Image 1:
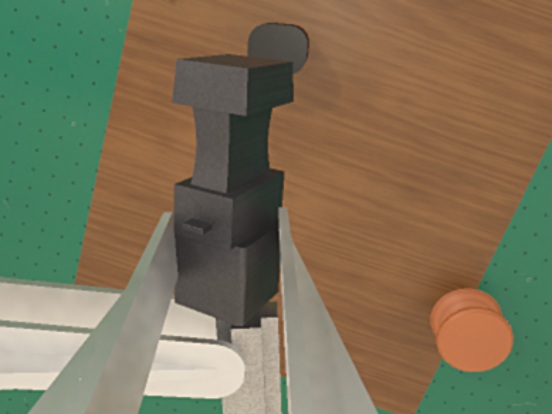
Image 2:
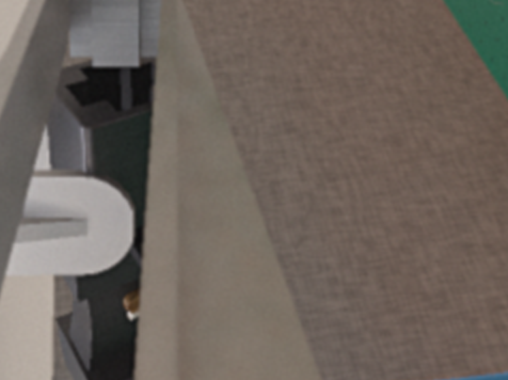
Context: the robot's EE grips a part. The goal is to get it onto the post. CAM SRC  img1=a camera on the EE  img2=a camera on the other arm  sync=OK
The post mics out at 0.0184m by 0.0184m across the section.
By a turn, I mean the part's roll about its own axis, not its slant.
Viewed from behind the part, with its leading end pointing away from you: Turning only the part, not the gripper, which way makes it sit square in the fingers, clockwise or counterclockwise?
counterclockwise

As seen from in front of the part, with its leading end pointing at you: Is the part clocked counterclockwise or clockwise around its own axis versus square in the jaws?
counterclockwise

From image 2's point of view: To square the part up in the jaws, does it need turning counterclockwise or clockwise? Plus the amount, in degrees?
29° clockwise

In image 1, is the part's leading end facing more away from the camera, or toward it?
away
